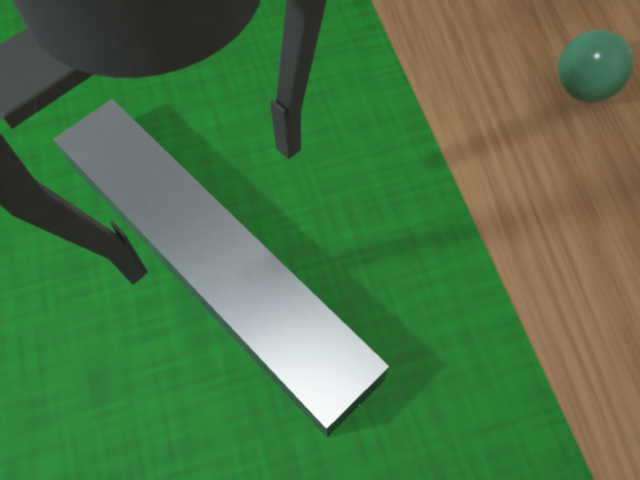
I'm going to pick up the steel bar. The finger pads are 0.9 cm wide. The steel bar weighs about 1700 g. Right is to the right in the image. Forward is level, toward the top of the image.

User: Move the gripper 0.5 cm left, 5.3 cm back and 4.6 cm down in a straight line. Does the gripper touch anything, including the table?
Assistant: Yes
